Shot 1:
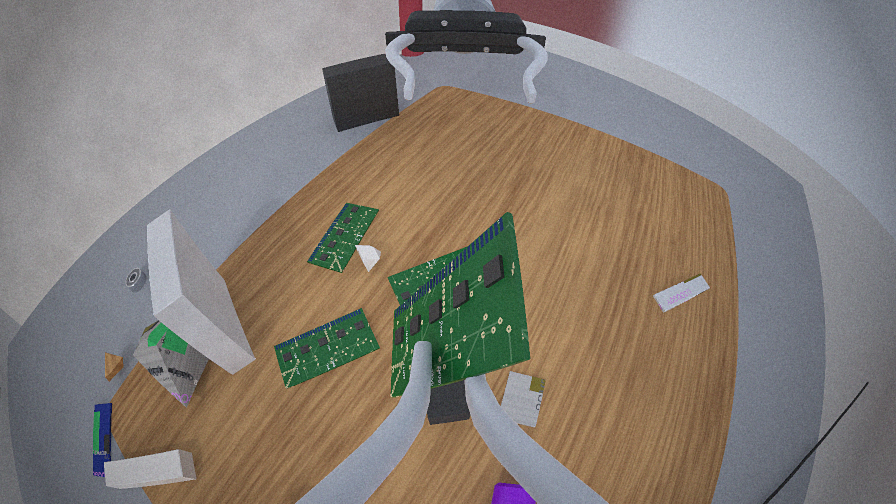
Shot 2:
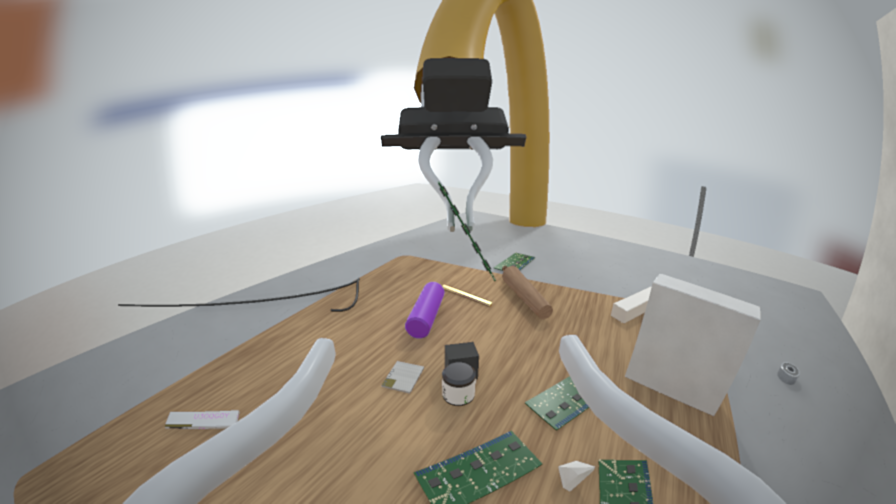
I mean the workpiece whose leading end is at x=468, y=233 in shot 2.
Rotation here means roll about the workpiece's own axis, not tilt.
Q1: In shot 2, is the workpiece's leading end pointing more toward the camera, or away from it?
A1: Toward
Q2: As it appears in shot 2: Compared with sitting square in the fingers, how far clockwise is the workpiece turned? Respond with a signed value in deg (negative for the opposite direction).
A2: -29
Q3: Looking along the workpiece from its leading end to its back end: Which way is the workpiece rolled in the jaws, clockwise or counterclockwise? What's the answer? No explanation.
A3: Counterclockwise
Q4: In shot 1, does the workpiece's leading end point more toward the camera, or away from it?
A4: Away
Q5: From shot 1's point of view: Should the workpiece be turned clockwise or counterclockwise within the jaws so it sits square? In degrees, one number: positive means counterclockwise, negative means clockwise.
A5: 29
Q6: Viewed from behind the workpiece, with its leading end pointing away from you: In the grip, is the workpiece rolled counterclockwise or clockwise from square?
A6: Clockwise
